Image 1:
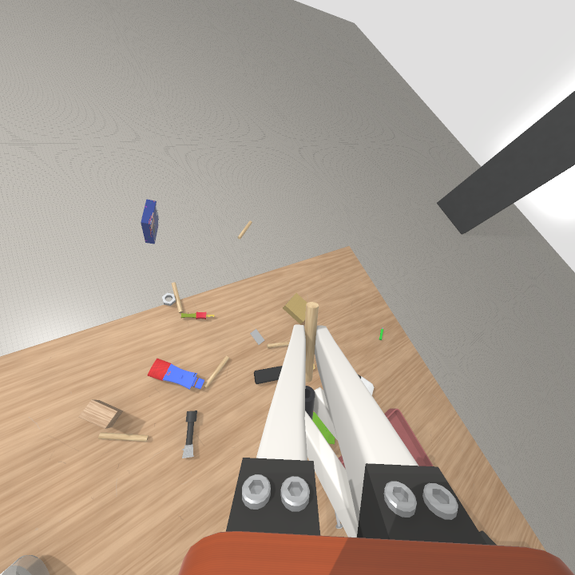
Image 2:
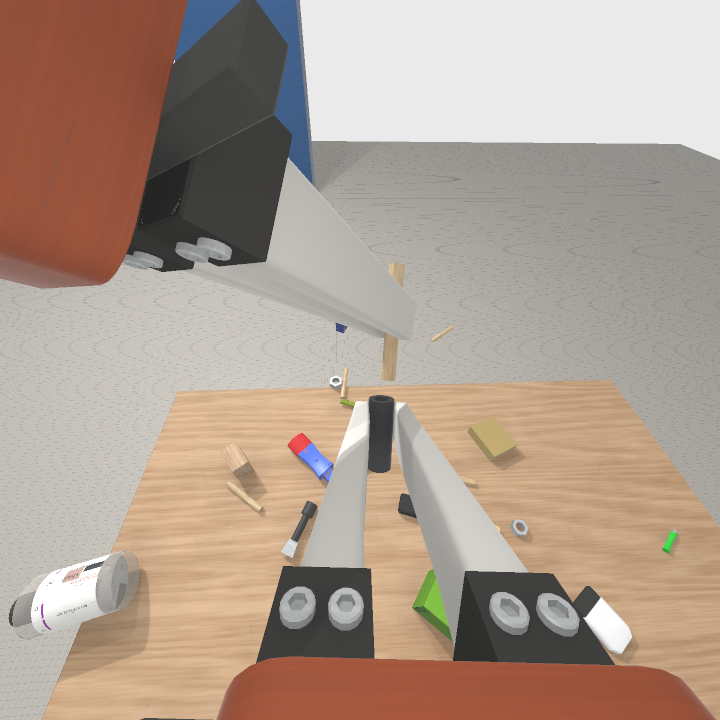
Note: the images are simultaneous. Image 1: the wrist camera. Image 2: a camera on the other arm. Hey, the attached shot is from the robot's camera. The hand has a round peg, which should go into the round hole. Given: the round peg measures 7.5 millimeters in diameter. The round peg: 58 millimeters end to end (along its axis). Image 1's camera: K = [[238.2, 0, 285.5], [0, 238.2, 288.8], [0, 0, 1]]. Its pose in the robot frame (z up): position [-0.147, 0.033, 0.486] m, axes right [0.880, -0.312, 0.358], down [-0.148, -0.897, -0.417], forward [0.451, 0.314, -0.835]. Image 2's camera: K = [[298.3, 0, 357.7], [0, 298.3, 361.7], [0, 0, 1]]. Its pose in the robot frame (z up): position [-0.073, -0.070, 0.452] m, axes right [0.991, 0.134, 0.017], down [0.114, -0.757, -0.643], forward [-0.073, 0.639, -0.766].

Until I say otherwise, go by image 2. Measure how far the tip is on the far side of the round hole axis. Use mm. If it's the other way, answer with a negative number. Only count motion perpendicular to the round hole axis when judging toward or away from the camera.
4.2
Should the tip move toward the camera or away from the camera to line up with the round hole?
toward
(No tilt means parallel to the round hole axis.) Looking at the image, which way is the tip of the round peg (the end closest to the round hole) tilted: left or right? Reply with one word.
left
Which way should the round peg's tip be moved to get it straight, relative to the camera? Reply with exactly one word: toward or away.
away
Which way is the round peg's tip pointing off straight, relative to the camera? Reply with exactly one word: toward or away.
toward
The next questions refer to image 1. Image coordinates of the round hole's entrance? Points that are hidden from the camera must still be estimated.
(305, 393)
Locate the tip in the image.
(306, 378)
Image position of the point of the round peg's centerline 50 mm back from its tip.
(311, 316)
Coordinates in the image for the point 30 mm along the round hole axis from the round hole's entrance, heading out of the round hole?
(308, 362)
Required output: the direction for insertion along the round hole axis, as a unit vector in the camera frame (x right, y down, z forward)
[-0.02, 0.88, 0.48]
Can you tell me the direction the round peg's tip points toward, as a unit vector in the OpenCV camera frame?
[-0.02, 0.91, 0.42]
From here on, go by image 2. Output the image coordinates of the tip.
(388, 379)
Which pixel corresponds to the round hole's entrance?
(381, 398)
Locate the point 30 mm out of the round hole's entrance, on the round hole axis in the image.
(384, 341)
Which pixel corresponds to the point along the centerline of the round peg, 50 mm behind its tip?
(395, 281)
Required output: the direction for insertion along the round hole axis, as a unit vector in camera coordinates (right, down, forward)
[-0.03, 0.98, 0.18]
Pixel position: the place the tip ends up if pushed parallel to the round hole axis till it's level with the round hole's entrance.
(387, 396)
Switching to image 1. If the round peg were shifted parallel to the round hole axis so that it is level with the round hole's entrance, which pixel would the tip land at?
(306, 387)
